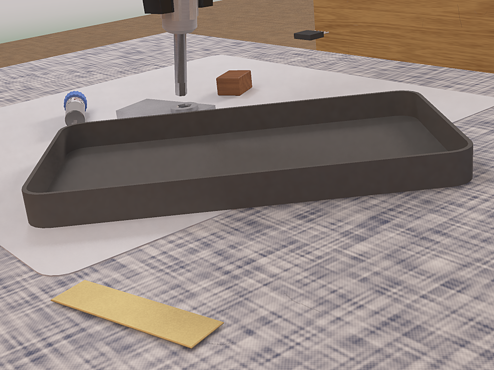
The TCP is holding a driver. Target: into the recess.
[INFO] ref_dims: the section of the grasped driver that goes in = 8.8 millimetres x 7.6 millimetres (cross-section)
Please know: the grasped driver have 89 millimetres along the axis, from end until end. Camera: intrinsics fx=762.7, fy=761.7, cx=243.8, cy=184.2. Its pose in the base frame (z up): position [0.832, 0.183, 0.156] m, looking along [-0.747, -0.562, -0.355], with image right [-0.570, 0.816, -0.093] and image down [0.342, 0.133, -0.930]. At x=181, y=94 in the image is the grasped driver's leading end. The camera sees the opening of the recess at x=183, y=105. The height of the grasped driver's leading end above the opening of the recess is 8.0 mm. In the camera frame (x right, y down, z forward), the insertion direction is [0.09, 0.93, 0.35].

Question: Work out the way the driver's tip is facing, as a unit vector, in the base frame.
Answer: [0.01, -0.12, -0.99]
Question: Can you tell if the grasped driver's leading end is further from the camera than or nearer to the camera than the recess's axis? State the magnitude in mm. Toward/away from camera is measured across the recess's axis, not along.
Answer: Hard to tell from this view: probably between 8.0 mm nearer and 5.0 mm further. I'd look again from closer, or from another side.
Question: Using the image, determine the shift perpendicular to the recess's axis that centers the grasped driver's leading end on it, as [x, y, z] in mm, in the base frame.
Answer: [0.2, 1.4, 0.0]
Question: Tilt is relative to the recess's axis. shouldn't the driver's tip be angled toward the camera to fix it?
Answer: yes
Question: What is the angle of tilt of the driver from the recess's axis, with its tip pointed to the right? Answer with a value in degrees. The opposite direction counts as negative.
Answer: -6
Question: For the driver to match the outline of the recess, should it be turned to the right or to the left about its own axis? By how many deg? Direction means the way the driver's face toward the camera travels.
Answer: Unclear from this view: probably between 1 deg right and 40 deg right. A closer look or another angle would help.
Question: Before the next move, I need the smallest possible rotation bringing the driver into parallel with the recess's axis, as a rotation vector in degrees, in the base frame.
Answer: [7, 1, 0]
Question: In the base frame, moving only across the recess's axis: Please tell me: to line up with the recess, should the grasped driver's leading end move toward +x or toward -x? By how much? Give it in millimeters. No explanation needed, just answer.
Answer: +x, 0.2 mm
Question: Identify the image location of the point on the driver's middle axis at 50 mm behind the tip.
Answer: x=179, y=25
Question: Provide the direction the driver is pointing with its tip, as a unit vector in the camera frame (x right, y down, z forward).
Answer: [-0.01, 0.91, 0.41]
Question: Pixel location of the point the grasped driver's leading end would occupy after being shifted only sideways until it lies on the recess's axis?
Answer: x=182, y=95
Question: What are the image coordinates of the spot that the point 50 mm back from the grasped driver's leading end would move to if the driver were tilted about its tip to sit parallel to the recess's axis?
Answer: x=172, y=25
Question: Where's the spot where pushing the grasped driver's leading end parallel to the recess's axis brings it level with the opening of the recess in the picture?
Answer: x=182, y=105
